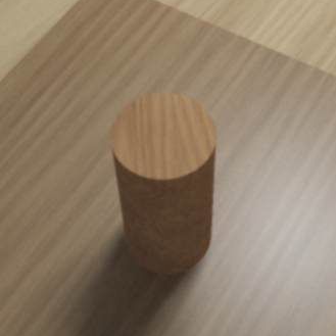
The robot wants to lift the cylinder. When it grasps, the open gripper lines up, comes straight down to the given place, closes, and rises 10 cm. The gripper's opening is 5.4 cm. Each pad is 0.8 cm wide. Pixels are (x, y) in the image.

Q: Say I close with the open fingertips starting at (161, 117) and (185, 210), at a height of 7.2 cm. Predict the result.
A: It's held firmly, and lifts cleanly.
